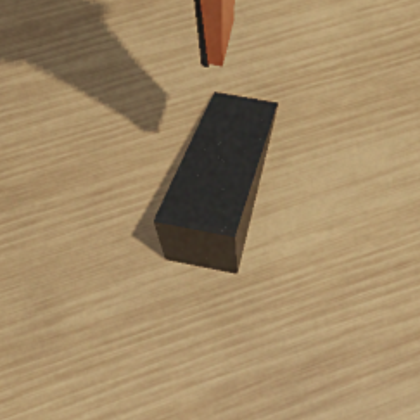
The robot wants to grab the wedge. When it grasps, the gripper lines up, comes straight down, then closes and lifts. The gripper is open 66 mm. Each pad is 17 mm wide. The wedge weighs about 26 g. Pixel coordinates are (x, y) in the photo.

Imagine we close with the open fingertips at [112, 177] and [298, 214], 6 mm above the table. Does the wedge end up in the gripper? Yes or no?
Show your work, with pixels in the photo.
Way in: clear.
The fingers overlap it by 19 mm from their tips.
Width at the pads: 24 mm
Once gripped, the pads press on it head-on.
Weight: about 26 g
Center of mass: [217, 187], 2 mm horizontally from the middle of where it's gripped
The pads can hold that.
Answer: Yes
